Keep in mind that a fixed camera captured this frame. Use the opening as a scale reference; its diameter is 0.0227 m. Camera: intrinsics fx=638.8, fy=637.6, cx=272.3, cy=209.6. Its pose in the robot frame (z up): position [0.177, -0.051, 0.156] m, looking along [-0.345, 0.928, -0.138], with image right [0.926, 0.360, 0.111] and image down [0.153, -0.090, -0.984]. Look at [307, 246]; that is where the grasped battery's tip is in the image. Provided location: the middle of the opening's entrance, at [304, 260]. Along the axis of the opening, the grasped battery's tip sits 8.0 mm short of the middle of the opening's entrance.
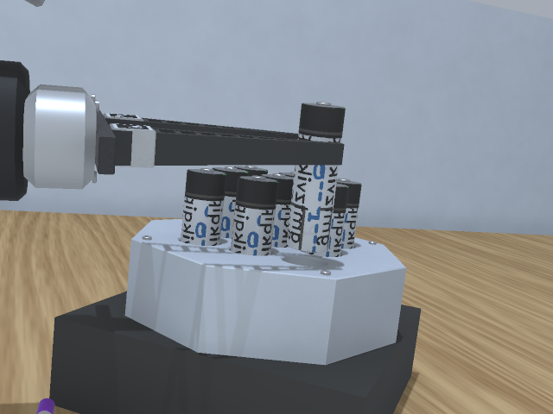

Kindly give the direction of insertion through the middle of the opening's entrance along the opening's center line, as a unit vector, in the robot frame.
[0.00, 0.00, -1.00]
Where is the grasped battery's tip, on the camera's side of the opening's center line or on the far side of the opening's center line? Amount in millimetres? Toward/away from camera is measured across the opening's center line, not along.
Unclear from this view: probably between 10.0 mm to the camera's side and 1.0 mm to the far side. A closer look or another angle would help.
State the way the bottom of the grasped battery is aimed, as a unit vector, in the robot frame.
[-0.02, 0.08, -1.00]
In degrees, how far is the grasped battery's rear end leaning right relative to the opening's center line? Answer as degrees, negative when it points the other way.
0
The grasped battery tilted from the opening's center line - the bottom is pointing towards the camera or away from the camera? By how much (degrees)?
away, 5 degrees
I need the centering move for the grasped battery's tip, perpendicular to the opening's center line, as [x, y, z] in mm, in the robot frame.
[-1.4, 2.1, 0.0]
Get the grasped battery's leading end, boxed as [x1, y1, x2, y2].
[286, 240, 328, 252]
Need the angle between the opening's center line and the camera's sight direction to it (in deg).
78 degrees
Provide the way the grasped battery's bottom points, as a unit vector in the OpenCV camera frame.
[-0.10, 0.97, 0.22]
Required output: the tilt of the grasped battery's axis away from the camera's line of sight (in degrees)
74 degrees
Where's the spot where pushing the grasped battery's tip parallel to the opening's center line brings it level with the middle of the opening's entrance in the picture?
[305, 261]
